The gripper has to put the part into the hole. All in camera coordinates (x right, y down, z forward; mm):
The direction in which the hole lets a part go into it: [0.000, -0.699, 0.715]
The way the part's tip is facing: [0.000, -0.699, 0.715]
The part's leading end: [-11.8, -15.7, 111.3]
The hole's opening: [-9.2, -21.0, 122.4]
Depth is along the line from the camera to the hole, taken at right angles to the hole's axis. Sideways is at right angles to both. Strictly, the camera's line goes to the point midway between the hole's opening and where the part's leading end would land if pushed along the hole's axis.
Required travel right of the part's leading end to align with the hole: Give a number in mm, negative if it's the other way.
+3.1
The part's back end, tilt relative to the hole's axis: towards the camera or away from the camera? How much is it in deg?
0°
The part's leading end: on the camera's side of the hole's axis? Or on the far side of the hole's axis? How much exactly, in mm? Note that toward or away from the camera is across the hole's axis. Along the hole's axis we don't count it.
3.6 mm to the camera's side
